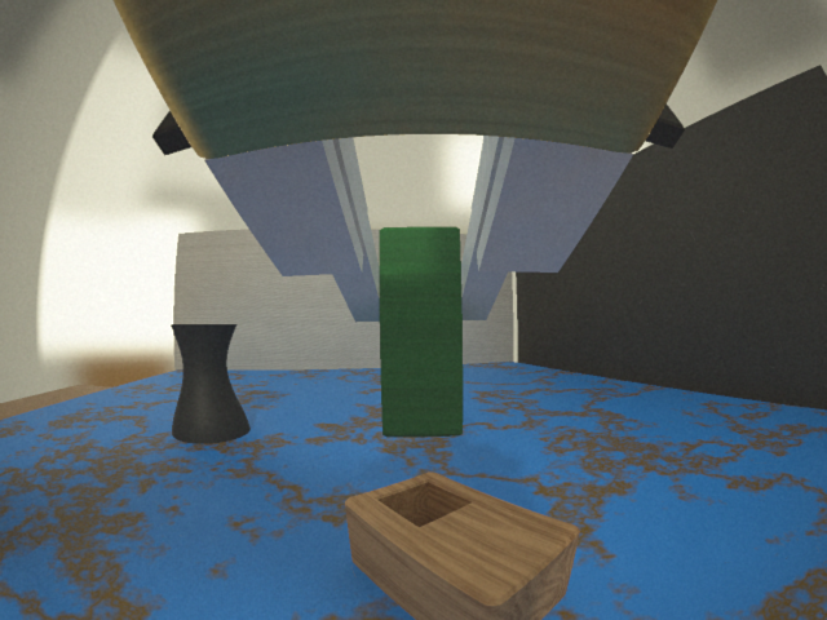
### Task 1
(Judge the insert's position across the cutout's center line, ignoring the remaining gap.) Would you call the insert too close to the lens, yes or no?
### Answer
Yes
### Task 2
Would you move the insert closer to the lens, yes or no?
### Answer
No
